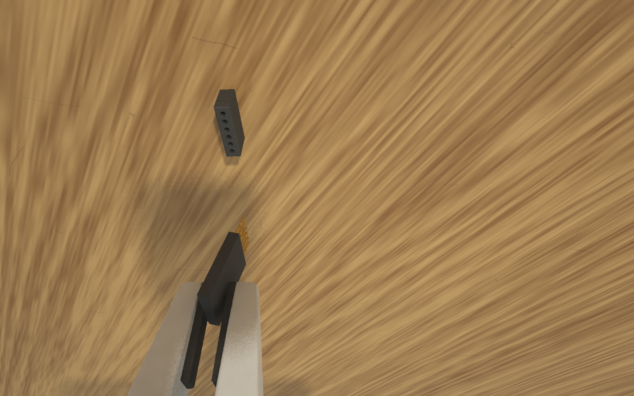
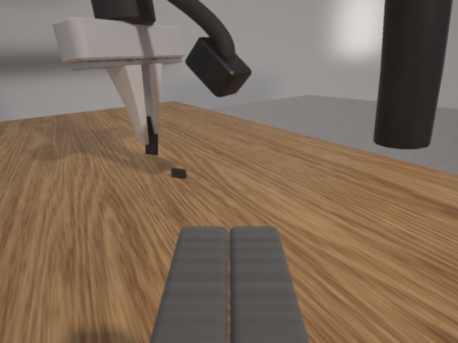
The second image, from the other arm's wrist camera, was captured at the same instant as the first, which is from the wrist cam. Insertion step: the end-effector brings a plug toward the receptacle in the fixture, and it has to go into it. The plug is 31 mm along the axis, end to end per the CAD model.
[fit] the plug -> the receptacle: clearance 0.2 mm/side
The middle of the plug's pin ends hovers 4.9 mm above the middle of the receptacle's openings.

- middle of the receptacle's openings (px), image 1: [227, 133]
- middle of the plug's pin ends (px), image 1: [246, 230]
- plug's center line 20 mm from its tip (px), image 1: [223, 279]
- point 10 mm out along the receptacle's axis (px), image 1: [221, 155]
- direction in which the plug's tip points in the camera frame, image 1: [0.22, -0.69, 0.69]
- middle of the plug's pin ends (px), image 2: [151, 161]
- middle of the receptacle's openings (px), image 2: [178, 169]
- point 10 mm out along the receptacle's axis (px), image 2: [177, 160]
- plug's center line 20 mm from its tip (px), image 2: [151, 143]
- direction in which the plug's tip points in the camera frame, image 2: [-0.04, 0.99, 0.15]
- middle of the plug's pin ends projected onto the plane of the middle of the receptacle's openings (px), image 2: [152, 165]
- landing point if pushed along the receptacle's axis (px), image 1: [248, 219]
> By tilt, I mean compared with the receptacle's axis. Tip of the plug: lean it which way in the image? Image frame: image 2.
Right
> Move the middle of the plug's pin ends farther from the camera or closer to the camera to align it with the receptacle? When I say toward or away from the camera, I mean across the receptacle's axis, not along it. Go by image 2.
closer
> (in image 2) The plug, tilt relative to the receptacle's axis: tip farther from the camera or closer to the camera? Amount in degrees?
10° closer
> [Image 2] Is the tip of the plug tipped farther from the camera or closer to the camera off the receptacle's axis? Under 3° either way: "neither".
closer
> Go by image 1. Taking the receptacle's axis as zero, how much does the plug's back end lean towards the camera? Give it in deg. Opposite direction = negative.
-5
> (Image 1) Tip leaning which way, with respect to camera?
Toward the camera.
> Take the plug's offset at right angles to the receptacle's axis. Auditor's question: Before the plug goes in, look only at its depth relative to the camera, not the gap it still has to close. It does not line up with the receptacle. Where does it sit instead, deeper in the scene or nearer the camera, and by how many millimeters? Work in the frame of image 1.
Deeper in the scene, 34.0 mm
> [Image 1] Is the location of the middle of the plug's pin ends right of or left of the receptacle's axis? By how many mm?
11.8 mm right
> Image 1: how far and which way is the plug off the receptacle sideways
11.8 mm right
